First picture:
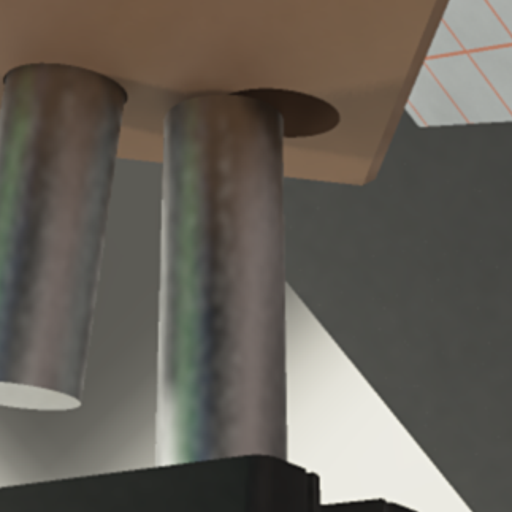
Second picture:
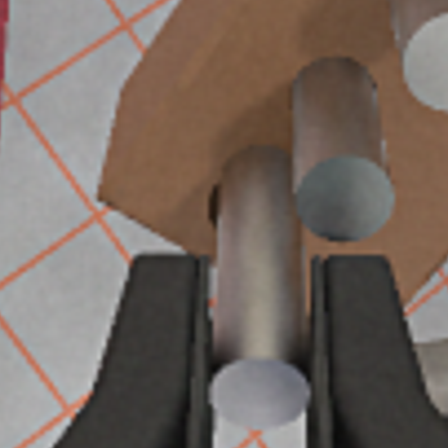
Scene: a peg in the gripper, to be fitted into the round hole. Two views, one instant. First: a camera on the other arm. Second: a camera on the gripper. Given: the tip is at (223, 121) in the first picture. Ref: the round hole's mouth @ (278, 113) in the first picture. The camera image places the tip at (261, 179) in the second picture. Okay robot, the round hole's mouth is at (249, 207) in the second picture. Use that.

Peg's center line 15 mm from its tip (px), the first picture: (222, 302)
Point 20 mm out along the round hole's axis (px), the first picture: (253, 363)
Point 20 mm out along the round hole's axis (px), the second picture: (247, 298)
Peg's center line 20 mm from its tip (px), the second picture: (260, 287)
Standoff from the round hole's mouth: 1 mm
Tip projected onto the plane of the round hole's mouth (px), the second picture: (261, 176)
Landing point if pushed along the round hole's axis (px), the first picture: (224, 113)

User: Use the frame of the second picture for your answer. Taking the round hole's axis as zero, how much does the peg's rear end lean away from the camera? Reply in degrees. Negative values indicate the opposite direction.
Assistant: 6.8

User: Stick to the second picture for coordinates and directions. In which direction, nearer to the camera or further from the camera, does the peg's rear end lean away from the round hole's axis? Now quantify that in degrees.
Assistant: 6.8° further

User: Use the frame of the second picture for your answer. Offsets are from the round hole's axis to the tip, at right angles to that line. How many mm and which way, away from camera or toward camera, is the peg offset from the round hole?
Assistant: 4 mm toward the camera.

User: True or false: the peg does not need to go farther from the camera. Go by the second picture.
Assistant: False

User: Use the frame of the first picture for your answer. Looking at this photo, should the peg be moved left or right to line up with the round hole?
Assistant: It should be moved right.

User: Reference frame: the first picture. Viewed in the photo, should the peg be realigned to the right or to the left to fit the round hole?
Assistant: Right
